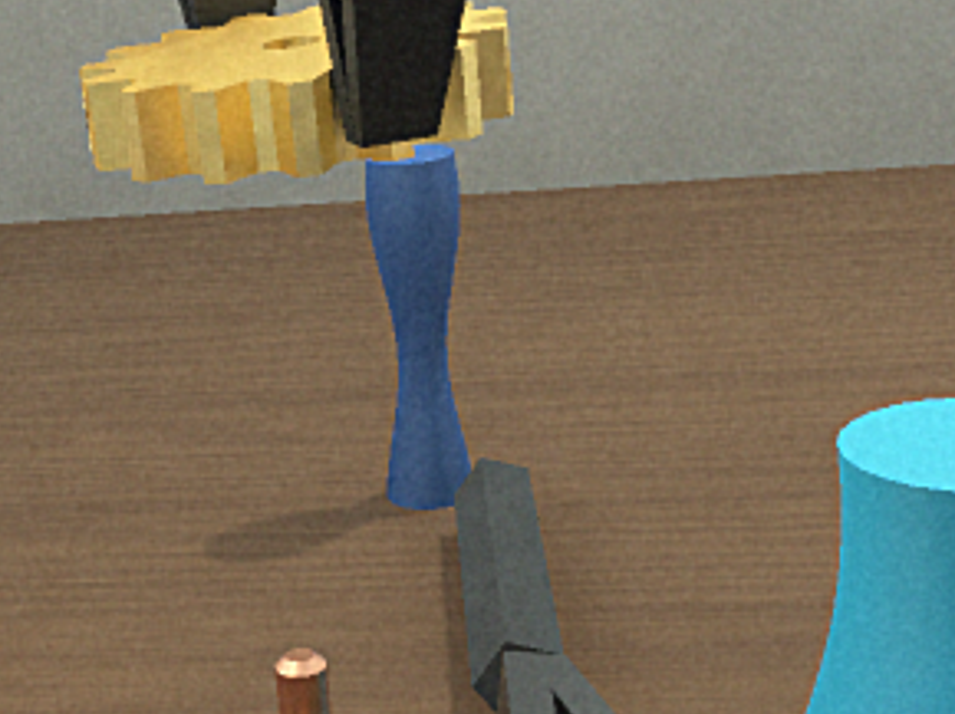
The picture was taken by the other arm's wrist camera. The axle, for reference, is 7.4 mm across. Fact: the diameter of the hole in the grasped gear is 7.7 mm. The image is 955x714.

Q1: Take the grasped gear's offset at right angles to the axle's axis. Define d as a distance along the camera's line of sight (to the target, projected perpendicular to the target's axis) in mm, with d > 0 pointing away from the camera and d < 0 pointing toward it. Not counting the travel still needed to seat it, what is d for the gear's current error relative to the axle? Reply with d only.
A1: -2.6
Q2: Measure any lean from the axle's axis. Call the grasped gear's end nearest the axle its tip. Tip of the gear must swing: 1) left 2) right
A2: 1
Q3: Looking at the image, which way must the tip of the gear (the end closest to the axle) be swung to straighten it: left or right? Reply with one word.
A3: left
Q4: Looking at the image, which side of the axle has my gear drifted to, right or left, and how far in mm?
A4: Right, 6.2 mm
